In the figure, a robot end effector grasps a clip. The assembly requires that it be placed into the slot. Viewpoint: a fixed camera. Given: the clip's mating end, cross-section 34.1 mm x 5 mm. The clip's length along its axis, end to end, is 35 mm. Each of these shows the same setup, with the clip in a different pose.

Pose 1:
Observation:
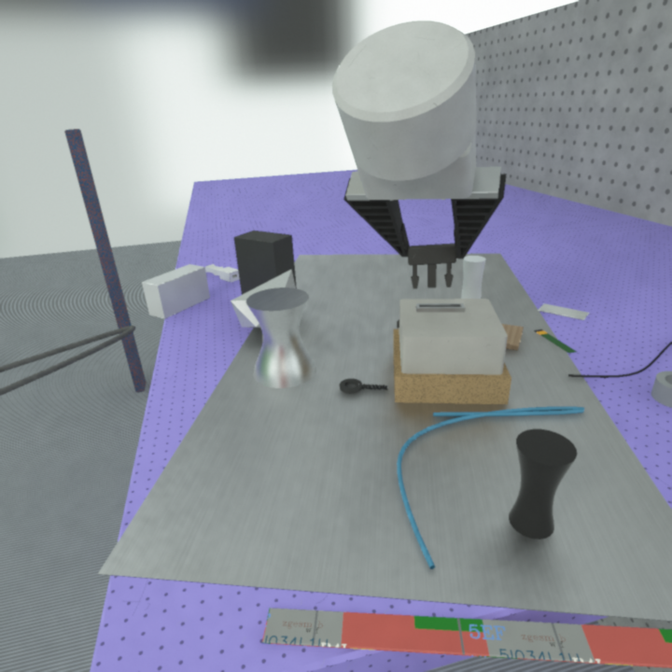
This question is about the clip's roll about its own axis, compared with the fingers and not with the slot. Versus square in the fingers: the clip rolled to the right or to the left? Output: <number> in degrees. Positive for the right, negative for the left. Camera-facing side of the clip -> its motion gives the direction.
16
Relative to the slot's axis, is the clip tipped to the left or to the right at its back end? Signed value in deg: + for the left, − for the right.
2
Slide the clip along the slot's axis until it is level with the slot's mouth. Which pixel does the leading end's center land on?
x=430, y=303

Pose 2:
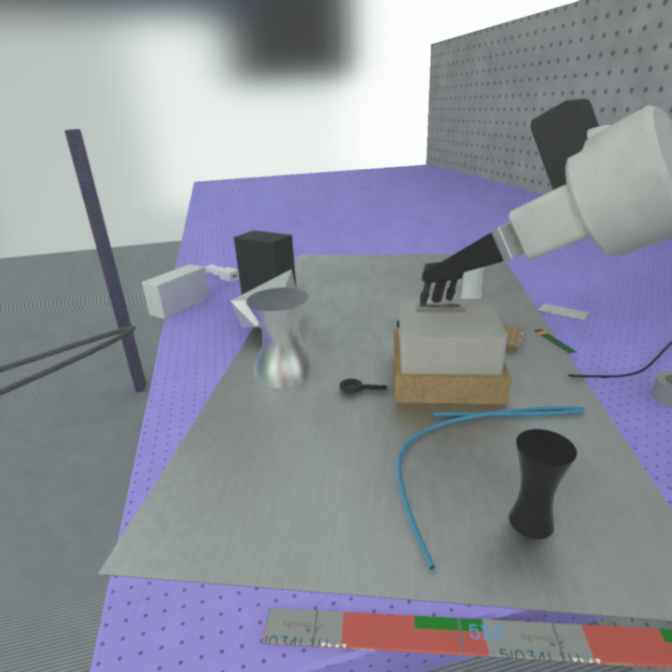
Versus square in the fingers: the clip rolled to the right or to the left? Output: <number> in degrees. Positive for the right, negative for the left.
-21
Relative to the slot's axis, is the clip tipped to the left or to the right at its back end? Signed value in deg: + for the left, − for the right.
-11
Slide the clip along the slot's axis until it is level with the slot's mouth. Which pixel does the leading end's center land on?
x=435, y=304

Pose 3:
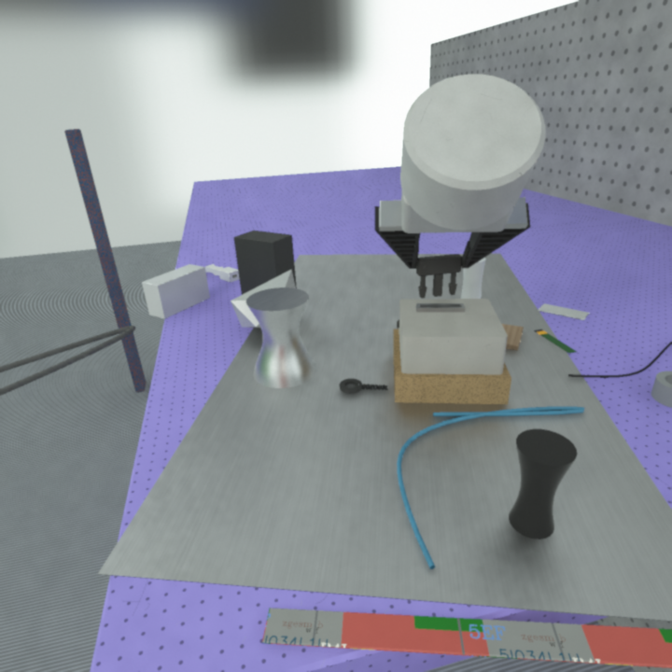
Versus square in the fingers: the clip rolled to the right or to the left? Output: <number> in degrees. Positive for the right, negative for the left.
15
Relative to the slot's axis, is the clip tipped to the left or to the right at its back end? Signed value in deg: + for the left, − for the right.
0
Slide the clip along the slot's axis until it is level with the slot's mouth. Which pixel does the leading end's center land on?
x=437, y=295

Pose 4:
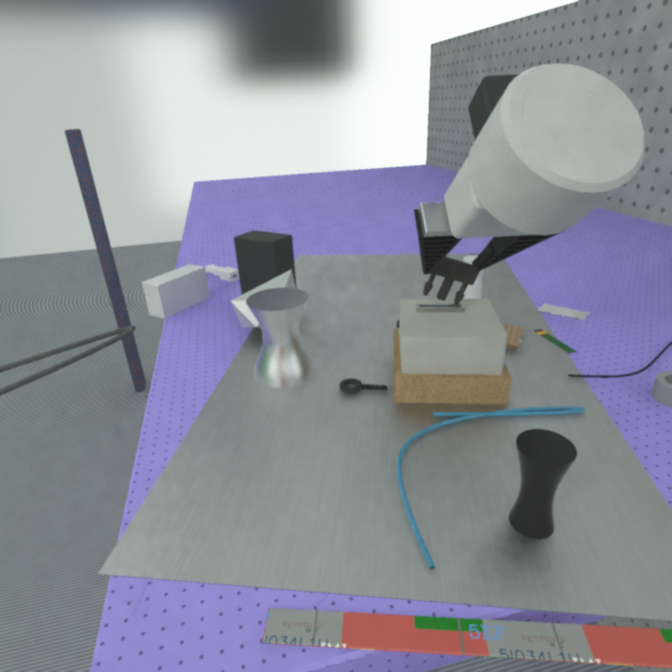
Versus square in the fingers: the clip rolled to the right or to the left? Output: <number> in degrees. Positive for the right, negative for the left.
-16
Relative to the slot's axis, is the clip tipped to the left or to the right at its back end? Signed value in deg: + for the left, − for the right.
-19
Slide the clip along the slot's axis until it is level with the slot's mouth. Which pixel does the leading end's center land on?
x=440, y=304
